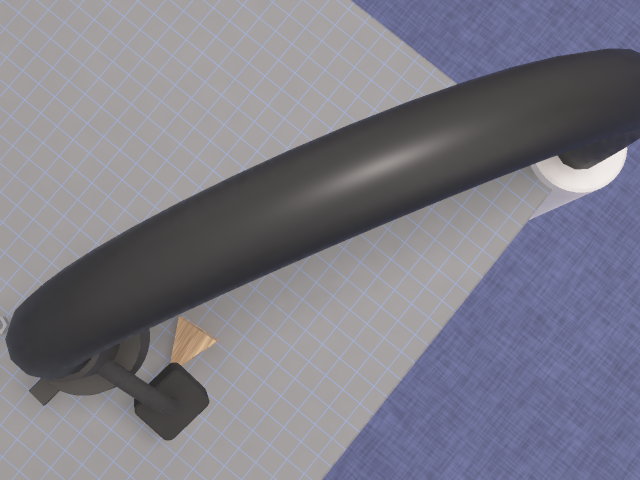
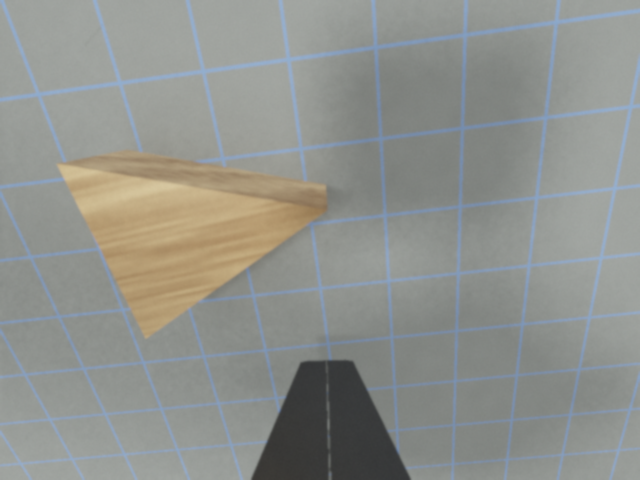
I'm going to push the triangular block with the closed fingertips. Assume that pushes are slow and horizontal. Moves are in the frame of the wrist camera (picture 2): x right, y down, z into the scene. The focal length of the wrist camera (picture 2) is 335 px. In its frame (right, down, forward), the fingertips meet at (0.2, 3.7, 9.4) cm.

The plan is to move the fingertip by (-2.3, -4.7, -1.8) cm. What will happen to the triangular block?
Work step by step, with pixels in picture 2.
The push goes from (327, 371) to (229, 197).
In picture 2, it goes mostly up.
The center of mass is at (197, 225).
The push's line passes right of the center of mass.
Pushing up, right of the center of mass, turns it counterclockwise.
Answer: It slides, and turns counterclockwise by about 40° (seen from above).
